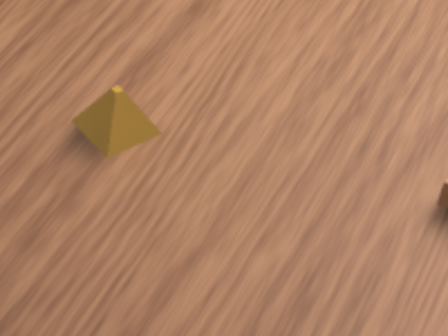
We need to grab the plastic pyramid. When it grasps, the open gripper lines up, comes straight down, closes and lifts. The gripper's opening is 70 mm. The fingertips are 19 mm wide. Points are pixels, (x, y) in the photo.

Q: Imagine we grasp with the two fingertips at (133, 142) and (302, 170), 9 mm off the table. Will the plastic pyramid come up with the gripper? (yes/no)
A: no
